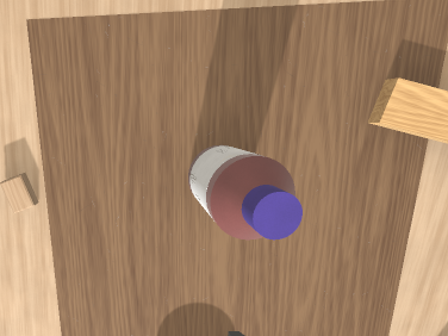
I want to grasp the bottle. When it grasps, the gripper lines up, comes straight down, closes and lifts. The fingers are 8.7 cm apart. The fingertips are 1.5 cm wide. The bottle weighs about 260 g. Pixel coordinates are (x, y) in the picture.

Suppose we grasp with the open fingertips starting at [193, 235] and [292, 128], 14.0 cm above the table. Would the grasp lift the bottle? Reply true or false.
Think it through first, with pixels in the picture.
Way in: clear.
The fingers overlap it by 3.0 cm from their tips.
They meet a corner or a slope.
That's too steep for friction to hold.
Answer: false
